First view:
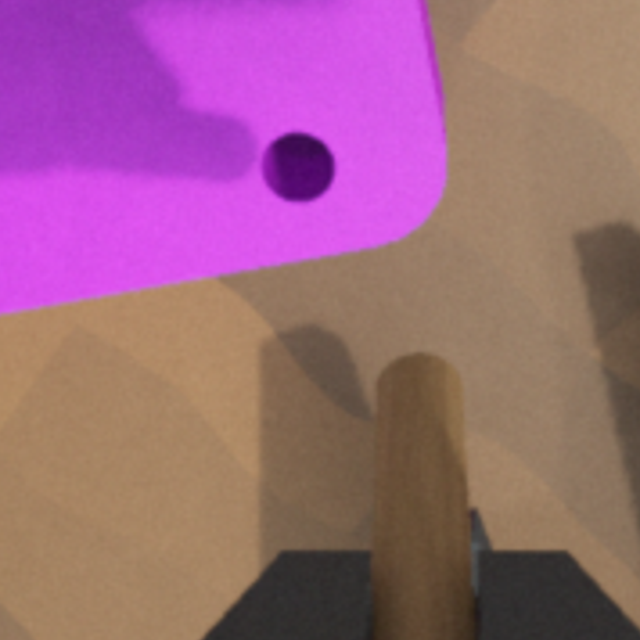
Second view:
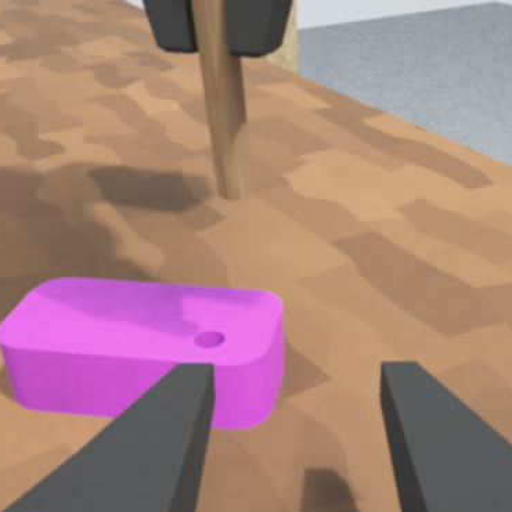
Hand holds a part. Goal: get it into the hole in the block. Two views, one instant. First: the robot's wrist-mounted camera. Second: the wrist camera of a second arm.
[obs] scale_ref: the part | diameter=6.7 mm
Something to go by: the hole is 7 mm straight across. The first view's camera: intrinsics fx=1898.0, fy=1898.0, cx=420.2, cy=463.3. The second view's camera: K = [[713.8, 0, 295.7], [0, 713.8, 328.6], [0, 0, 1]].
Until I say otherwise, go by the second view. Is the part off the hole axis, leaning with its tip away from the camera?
yes

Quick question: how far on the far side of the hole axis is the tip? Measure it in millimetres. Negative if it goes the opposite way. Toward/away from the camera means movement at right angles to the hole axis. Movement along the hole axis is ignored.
-9.0

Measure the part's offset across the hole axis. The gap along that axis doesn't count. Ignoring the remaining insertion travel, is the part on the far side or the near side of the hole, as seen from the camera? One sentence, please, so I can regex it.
It is on the near side.

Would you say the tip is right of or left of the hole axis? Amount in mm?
right, 7.8 mm

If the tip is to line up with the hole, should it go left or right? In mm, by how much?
left, 7.8 mm

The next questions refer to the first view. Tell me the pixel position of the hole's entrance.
[298, 167]

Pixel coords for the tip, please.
[419, 390]

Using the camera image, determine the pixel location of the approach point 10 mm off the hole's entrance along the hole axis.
[292, 205]

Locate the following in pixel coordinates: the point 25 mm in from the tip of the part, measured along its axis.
[422, 596]

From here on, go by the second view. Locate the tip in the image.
[236, 191]

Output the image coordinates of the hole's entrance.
[209, 339]

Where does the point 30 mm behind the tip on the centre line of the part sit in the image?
[215, 21]

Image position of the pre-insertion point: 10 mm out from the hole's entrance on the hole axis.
[205, 301]

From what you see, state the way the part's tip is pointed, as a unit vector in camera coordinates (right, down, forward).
[0.05, 0.76, 0.65]

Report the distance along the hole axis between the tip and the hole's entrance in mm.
38.5 mm

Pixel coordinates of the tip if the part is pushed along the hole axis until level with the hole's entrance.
[247, 359]

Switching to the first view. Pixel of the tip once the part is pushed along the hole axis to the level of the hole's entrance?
[417, 212]

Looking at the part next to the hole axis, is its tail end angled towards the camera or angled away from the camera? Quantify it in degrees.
away, 6.7 deg

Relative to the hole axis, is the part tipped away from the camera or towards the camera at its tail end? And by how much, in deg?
away, 6.7 deg
